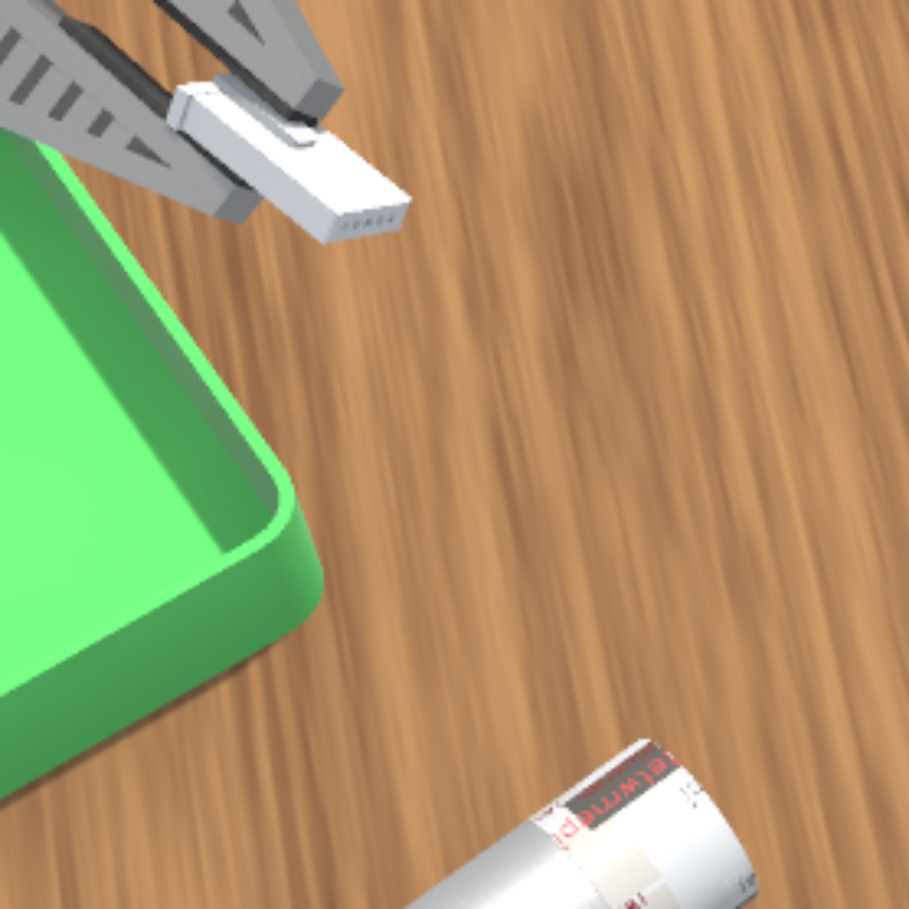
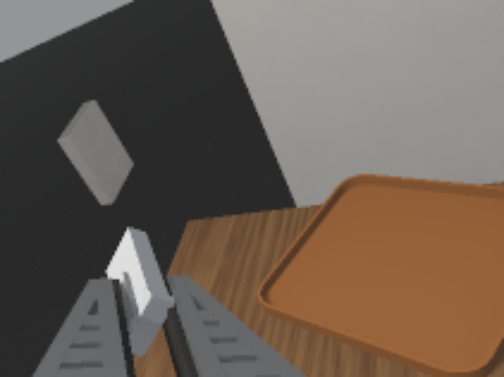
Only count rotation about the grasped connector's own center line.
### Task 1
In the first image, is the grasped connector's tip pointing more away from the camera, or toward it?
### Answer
Toward
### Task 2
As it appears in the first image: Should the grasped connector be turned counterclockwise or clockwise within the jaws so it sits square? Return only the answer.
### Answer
Clockwise
